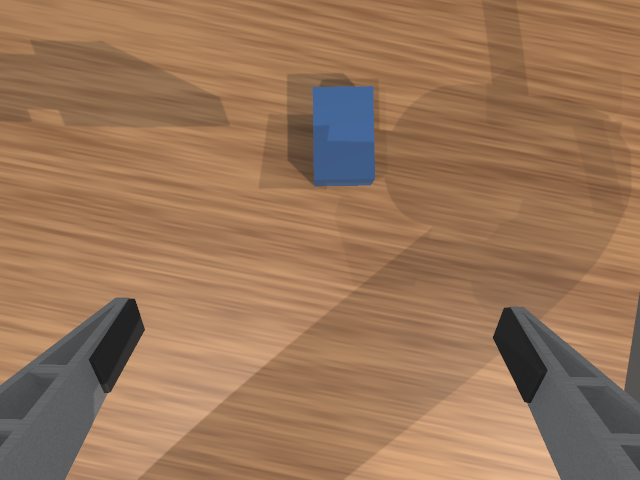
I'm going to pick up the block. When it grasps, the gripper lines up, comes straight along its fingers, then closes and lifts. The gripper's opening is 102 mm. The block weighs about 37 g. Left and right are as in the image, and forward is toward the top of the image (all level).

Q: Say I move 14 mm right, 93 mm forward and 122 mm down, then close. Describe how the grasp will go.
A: It's held firmly, and lifts cleanly.

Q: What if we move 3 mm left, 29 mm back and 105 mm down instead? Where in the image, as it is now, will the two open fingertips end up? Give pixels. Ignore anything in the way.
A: (223, 336) and (405, 341)

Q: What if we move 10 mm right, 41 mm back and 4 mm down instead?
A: (178, 452) and (528, 460)
